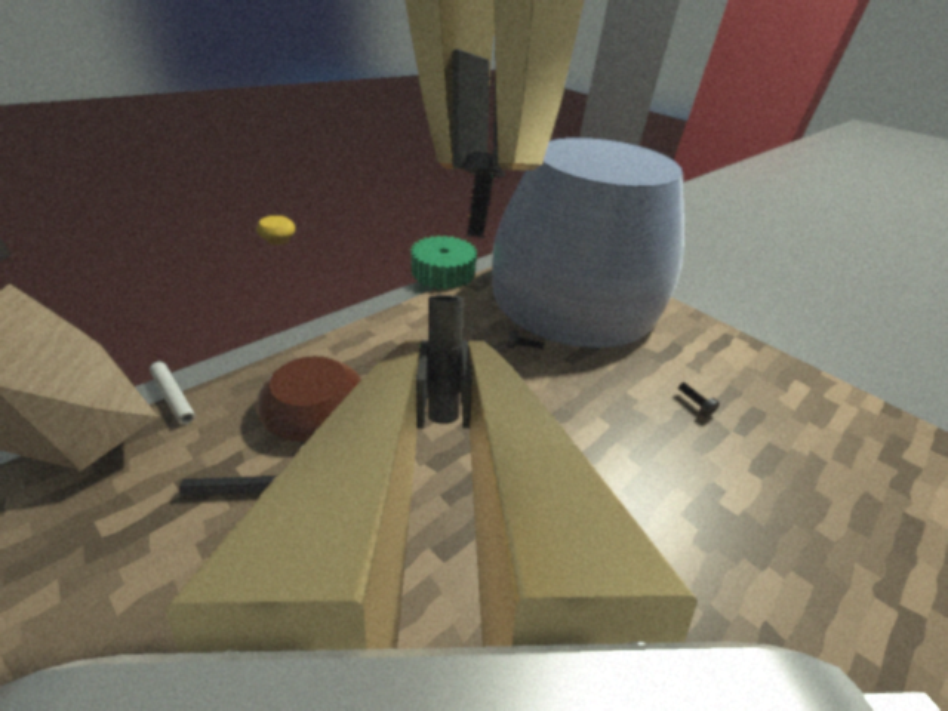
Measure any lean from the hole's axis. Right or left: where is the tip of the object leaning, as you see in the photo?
left

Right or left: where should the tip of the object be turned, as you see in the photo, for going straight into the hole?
right

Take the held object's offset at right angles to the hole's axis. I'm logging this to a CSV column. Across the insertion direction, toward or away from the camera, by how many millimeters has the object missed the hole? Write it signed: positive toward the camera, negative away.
-5.4

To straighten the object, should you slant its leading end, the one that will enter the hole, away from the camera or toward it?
away

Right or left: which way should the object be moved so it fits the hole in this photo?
left
